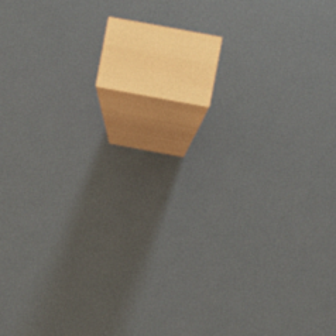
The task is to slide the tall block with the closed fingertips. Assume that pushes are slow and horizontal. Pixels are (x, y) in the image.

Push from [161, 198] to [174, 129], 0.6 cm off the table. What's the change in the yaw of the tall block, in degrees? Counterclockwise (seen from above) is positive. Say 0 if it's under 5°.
30

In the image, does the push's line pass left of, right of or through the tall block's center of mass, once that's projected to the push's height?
Right of it

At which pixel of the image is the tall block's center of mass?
[154, 101]

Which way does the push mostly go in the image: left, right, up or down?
up
